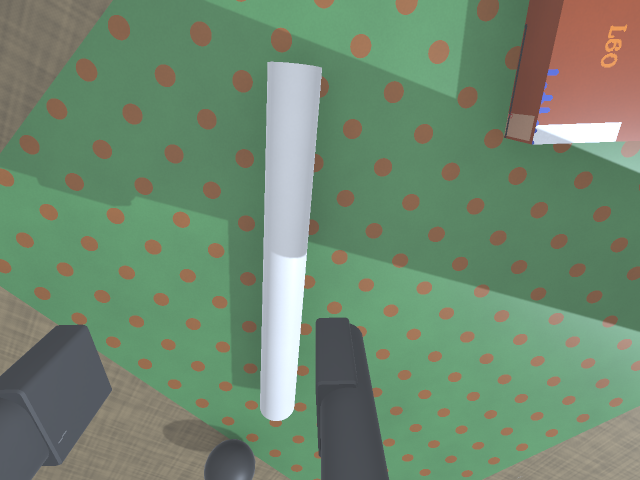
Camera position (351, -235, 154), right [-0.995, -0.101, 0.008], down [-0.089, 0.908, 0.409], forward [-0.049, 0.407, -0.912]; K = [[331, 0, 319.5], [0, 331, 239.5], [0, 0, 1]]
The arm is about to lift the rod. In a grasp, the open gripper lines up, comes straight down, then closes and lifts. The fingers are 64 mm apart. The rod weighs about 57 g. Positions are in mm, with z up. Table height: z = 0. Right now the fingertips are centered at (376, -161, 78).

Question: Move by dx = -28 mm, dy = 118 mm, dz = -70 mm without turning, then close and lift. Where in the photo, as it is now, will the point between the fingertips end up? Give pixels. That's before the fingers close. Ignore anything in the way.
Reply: (292, 420)

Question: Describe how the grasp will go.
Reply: The fingers miss it, and close on air.

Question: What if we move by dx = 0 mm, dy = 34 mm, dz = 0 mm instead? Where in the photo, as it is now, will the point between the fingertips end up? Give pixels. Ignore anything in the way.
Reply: (212, 433)

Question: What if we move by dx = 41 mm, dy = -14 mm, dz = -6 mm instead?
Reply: (70, 295)

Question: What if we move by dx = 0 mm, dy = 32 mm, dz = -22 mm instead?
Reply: (228, 376)
